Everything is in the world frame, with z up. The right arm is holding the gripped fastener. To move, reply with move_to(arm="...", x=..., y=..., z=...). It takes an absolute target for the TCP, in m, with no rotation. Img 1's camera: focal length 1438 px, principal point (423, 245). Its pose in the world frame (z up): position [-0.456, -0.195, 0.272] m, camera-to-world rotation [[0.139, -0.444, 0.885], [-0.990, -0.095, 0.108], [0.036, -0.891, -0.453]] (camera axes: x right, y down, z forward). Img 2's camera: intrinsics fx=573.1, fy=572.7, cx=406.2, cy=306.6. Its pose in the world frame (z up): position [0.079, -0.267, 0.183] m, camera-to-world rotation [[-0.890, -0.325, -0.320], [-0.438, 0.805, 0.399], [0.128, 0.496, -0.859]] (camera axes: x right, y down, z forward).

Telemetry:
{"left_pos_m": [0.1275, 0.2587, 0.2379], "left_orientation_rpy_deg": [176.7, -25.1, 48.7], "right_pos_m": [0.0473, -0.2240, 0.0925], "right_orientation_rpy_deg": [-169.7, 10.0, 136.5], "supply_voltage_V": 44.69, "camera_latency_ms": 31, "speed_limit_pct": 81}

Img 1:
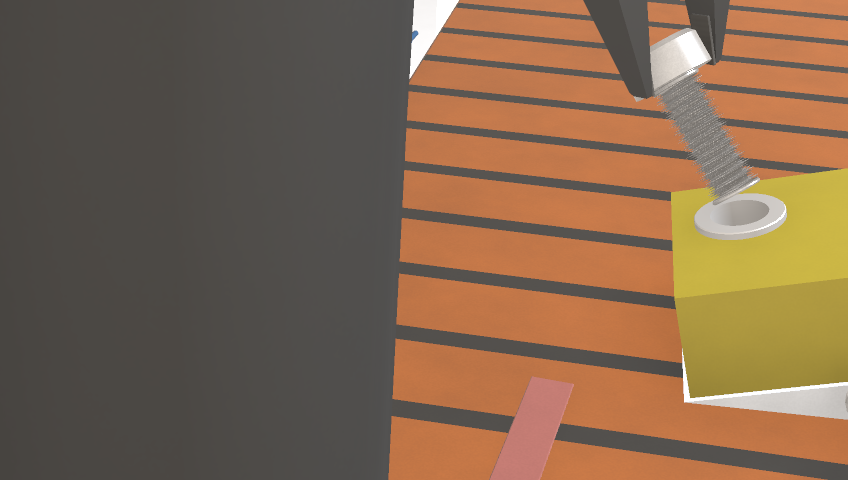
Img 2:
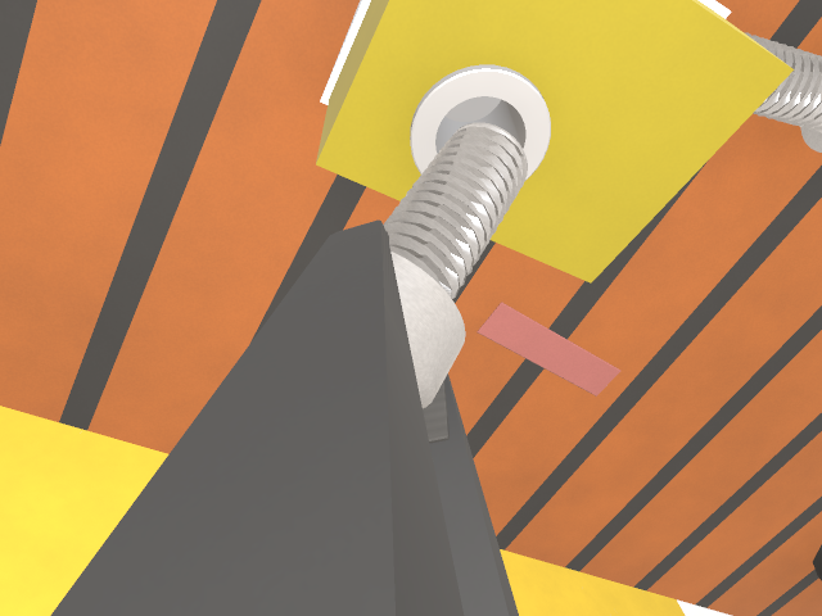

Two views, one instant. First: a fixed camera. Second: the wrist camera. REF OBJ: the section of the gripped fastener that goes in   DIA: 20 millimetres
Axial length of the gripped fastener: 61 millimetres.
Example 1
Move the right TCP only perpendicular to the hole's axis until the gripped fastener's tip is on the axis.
move_to(arm="right", x=0.0482, y=-0.2239, z=0.0925)
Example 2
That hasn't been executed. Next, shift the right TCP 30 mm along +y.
move_to(arm="right", x=0.0473, y=-0.1940, z=0.0925)
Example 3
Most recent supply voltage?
44.69 V
